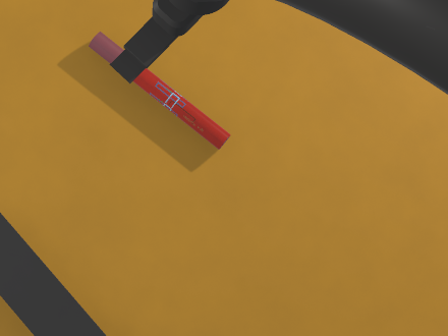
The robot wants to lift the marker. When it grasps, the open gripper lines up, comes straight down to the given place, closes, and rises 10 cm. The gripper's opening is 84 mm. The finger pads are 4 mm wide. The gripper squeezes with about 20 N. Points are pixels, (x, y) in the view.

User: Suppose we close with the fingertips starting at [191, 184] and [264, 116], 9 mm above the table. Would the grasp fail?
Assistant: Yes.
